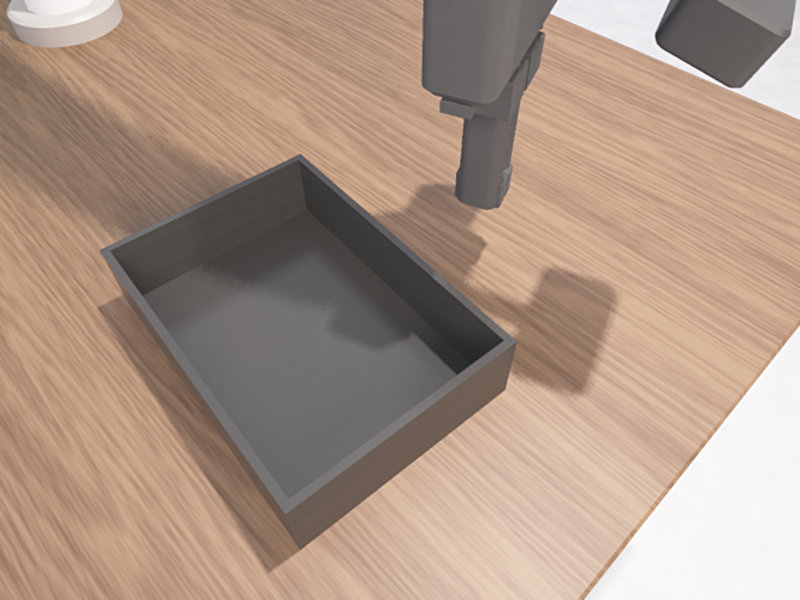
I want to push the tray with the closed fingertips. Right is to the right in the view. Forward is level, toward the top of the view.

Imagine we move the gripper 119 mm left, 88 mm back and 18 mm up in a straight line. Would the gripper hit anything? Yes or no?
No
